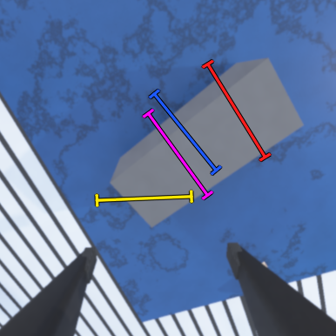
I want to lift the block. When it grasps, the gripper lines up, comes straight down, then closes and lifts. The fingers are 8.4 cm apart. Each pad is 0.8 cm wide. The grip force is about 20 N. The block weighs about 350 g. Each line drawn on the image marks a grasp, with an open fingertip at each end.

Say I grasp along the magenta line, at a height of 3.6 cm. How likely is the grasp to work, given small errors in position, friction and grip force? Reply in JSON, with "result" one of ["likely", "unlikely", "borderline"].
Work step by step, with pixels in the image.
Open fingertips: (148, 113) and (207, 195)
Way in: clear.
The fingers overlap it by 2.7 cm from their tips.
Width at the pads: 4.8 cm
Once gripped, the pads press on it head-on.
Weight: about 350 g
Center of mass: (194, 144), 1.5 cm horizontally from the middle of where it's gripped
The pads can hold that.
Answer: {"result": "likely"}
